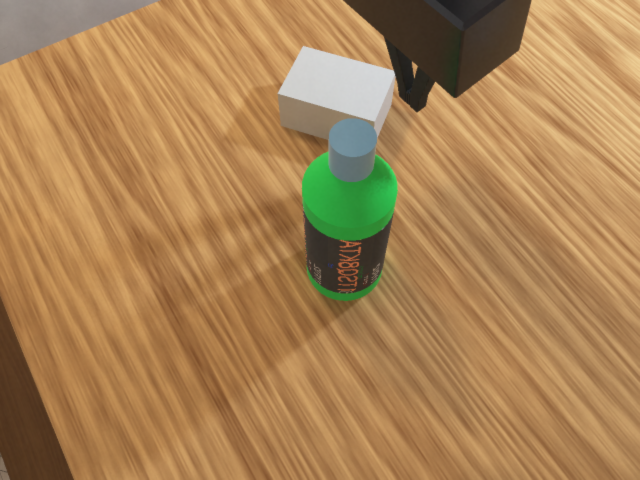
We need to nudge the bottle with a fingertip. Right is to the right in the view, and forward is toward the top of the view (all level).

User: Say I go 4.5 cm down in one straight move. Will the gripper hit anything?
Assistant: No.
